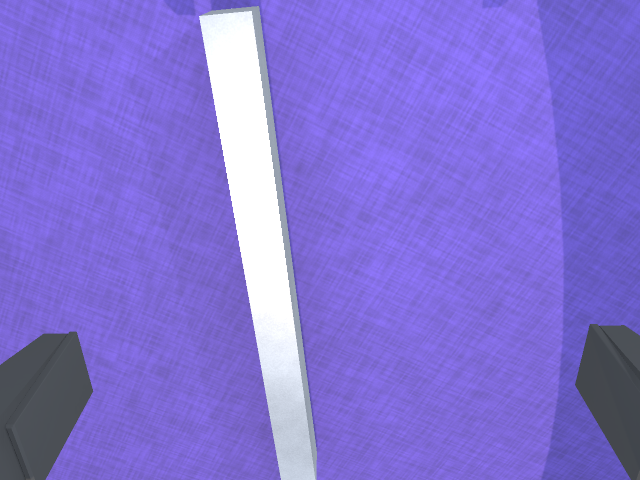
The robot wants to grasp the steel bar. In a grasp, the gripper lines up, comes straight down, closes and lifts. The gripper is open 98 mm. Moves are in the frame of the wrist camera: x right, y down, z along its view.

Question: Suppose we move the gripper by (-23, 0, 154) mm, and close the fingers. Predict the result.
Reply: It's held firmly, and lifts cleanly.

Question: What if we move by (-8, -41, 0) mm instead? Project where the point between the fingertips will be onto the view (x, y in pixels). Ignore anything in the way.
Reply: (292, 149)
